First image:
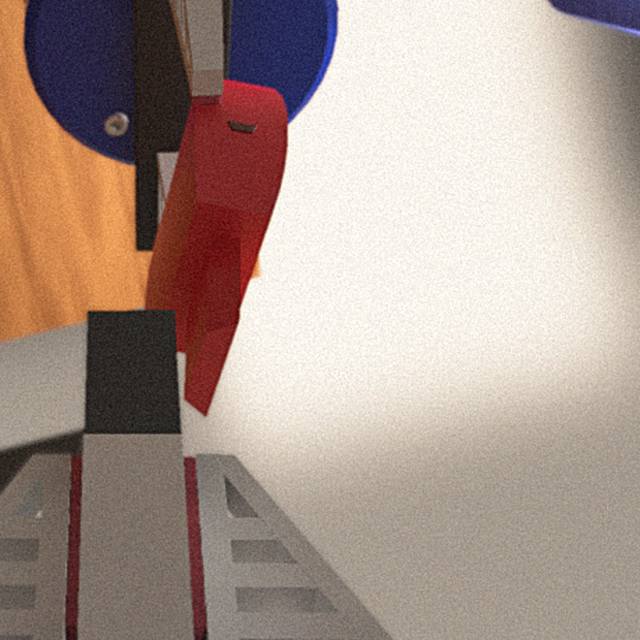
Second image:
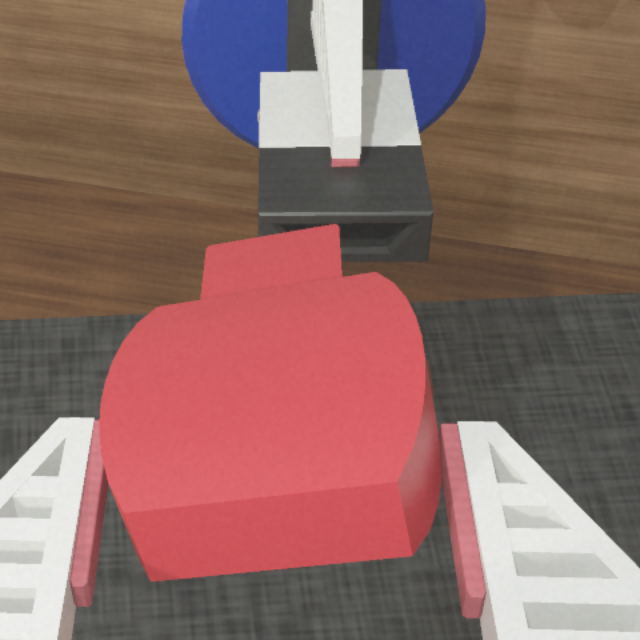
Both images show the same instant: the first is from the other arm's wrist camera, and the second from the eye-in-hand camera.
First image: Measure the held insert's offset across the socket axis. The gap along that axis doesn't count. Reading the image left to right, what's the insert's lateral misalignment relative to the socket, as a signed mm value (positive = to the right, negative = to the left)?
+10.0 mm

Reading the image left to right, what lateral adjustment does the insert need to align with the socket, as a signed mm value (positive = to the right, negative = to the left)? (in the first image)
-10.0 mm

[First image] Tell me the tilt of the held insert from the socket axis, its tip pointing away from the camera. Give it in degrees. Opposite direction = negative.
-1.0

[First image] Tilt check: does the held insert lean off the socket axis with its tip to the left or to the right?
Left

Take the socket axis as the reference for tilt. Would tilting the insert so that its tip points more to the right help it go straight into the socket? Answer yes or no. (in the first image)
yes

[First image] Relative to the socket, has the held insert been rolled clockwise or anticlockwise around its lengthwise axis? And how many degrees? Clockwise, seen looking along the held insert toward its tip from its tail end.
11.8° anticlockwise

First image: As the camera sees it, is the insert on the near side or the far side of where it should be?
the far side
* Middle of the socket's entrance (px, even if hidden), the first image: (132, 392)
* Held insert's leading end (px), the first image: (208, 370)
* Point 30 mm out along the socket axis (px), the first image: (129, 244)
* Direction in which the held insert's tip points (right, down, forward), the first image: [-0.14, 0.63, -0.76]
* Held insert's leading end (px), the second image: (274, 245)
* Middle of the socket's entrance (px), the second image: (343, 238)
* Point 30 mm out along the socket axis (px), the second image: (354, 367)
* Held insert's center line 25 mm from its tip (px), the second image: (271, 352)
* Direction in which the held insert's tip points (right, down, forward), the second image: [0.12, -0.57, 0.81]
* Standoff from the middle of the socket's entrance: 15.7 mm
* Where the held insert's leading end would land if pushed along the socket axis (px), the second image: (274, 184)
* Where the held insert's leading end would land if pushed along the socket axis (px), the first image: (215, 454)
